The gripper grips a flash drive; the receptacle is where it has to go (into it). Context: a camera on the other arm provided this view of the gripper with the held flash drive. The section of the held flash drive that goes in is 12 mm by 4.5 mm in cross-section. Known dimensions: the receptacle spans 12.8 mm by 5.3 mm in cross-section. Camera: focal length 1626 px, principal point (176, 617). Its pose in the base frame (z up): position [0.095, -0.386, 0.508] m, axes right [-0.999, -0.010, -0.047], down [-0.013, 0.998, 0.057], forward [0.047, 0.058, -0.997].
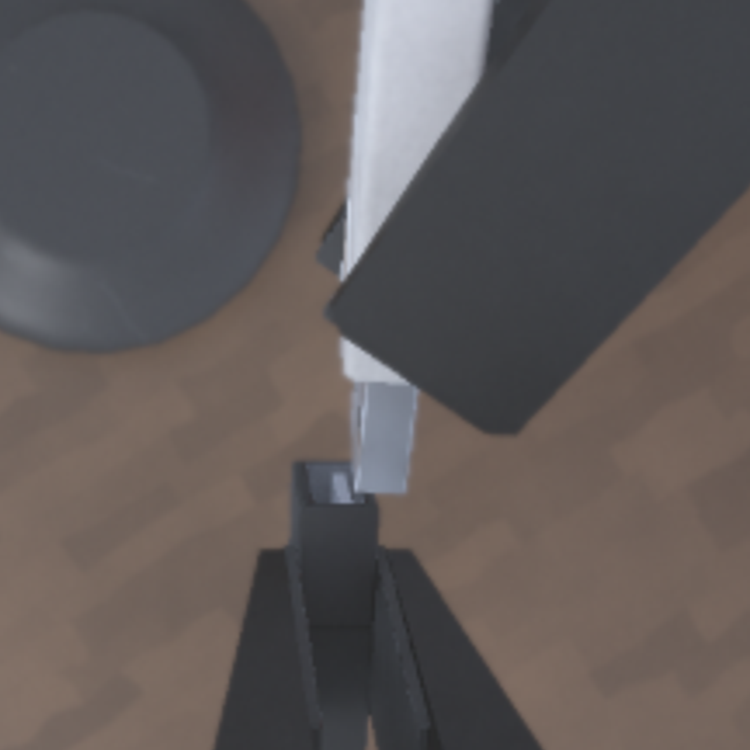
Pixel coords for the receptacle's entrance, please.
(334, 482)
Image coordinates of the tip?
(377, 456)
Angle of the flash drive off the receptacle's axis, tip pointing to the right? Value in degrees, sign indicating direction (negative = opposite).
-2
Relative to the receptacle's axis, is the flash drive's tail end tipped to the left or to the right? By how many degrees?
2° right
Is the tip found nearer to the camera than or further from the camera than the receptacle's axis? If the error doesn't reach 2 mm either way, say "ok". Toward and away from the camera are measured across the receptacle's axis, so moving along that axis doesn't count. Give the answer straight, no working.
Nearer
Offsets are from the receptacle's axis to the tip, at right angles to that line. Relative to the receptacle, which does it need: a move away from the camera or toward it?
away
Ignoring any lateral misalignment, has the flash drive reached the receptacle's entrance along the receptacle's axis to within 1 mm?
No
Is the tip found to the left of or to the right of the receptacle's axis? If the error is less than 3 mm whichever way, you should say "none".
Right
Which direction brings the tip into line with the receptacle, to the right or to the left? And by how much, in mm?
4.0 mm left
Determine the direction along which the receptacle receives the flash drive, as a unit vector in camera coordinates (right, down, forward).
[0.00, 0.91, 0.42]
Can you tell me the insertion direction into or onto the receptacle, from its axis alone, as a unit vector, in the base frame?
[0.01, 0.93, -0.36]
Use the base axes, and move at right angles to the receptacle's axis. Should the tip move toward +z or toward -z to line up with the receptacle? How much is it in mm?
20.0 mm -z
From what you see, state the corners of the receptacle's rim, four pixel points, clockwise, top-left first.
(305, 462), (353, 462), (365, 504), (314, 504)
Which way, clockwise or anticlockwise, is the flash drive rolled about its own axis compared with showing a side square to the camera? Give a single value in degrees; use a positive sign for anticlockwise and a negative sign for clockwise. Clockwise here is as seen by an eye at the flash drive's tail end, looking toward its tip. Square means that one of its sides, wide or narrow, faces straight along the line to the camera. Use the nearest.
6
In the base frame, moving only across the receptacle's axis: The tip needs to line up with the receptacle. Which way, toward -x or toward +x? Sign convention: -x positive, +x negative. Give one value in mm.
-2.6
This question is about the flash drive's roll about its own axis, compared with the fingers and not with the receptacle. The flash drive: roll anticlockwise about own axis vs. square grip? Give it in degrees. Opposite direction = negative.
0
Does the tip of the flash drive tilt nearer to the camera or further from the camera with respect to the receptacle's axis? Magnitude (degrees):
15° further
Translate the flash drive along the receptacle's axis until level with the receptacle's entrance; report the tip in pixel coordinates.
(371, 561)
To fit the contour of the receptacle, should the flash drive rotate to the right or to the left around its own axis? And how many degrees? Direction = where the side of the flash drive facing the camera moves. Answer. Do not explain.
3° right
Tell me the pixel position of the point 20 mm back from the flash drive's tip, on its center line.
(398, 256)
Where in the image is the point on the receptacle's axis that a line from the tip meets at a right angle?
(338, 388)
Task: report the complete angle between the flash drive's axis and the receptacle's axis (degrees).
15
